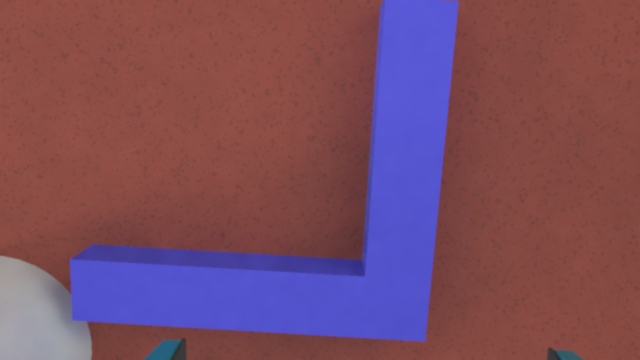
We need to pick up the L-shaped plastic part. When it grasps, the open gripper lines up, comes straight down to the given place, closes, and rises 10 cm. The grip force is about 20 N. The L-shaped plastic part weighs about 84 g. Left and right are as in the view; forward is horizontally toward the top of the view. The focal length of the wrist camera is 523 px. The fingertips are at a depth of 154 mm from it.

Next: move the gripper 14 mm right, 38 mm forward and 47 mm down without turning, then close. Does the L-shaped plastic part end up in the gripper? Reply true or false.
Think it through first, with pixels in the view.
Open fingertips: [254, 190] and [542, 196]
Their height above the table: 5 mm
Way in: clear.
The fingers overlap it by 13 mm from their tips.
Width at the pads: 23 mm
Once gripped, the pads press on it head-on.
Weight: about 84 g
Center of mass: [315, 230], 33 mm horizontally from the middle of where it's gripped
The pads can hold that.
Answer: true

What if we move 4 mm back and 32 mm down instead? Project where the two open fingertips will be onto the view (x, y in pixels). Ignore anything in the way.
[211, 314] and [509, 322]
